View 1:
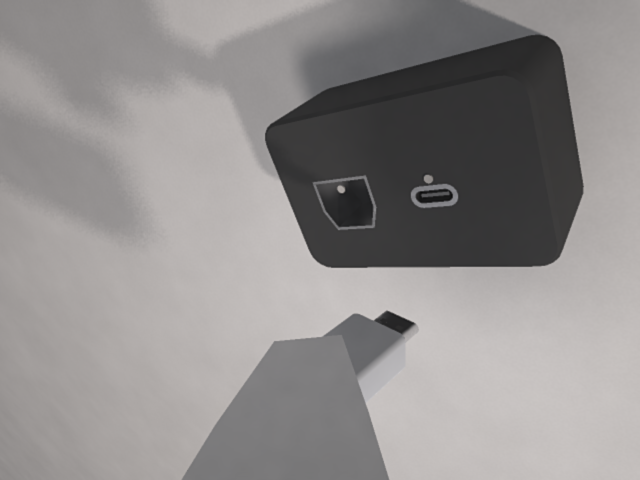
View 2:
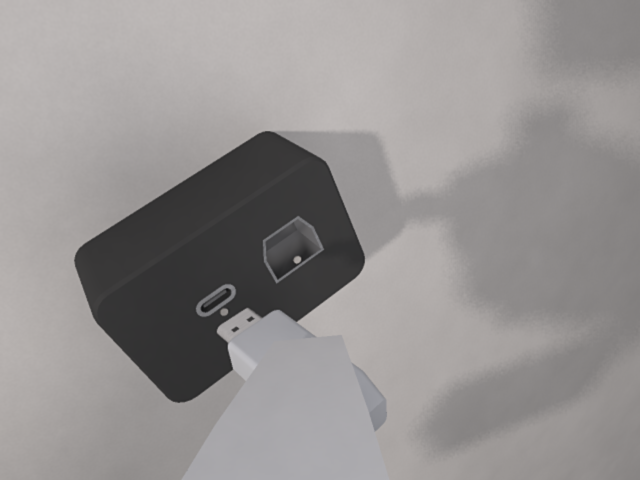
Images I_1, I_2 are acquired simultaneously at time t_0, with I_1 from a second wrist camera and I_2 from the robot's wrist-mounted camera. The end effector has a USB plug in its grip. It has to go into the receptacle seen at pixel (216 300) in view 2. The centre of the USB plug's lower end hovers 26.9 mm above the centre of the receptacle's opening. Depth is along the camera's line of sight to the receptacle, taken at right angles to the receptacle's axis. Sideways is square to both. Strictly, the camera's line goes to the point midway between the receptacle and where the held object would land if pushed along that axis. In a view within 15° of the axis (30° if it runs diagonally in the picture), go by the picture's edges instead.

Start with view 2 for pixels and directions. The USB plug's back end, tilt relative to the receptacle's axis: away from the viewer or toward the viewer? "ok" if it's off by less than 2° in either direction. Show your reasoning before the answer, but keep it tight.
If it were straight, the USB plug would be seen about 40° from end-on
It's seen about 49° from end-on
Its back end leans 49 - 40 = 9° away from the viewer, so its leading end points toward the viewer
Answer: away
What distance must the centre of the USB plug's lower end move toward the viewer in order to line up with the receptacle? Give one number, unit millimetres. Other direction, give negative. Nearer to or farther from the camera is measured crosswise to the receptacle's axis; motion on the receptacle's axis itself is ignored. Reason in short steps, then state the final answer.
View 2: leading end at [233, 320], receptacle at [216, 300]
View 1: leading end at [401, 321], receptacle at [433, 196]
Let g be the gap along the axis, d the offset away from view 2's camera, and s the offset to the right in view 2
s ≈ 0.5 mm
In view 2 it looks 5.3 mm out along the axis: 0.61 g + 0.8 d = 5.3
In view 1 it looks 23.0 mm out along the axis: 0.57 g - 0.53 d + 0.63 s = 23.0
Solving: g = 26.9 mm, d = -13.9 mm
Answer: -13.9
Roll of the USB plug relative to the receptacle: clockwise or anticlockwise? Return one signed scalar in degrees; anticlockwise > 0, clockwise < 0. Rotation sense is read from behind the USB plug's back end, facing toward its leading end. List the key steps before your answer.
Across its leading end, its midline runs from [216, 331] to [250, 309]
Matched to the receptacle, that would run from [218, 335] to [249, 306]
So it's rolled about 15° clockwise
Answer: -15
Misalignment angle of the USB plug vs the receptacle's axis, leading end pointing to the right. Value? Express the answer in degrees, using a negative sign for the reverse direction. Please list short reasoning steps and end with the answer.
Leading end at [233, 320]
10 mm back along its center line: [265, 346]
If it were straight, that would be at [254, 349]
The difference has a component of 10.1 px to the right
At about 5.56 px/mm, that's 10.1 / 5.56 = 1.8 mm
Its back end leans asin(1.8 / 10) = 10° that way, so its leading end points to the left
Answer: -10
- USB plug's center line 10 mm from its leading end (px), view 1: [369, 347]
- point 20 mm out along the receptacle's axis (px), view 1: [397, 242]
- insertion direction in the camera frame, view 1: [0.51, -0.51, 0.69]
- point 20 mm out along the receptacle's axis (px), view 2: [248, 344]
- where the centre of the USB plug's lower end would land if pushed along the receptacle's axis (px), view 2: [190, 261]
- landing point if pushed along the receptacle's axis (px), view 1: [448, 249]
